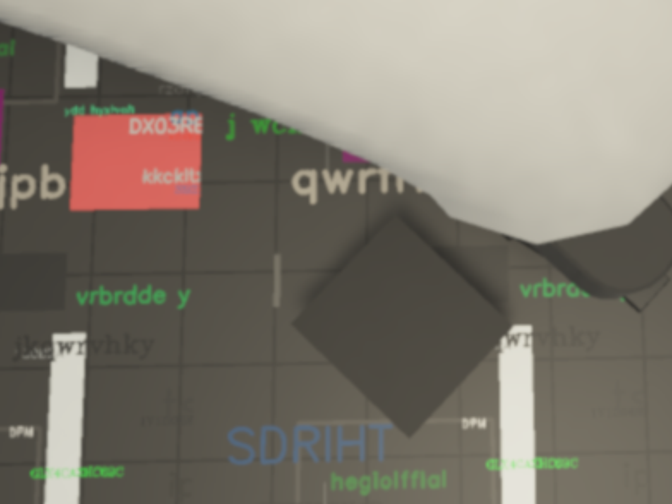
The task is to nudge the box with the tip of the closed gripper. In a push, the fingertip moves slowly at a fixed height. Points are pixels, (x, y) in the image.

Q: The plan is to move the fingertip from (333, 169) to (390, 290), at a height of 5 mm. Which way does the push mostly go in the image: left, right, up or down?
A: down

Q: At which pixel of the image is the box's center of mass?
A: (407, 326)

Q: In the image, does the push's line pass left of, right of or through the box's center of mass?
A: Through it

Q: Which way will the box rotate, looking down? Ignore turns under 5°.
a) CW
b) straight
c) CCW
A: b
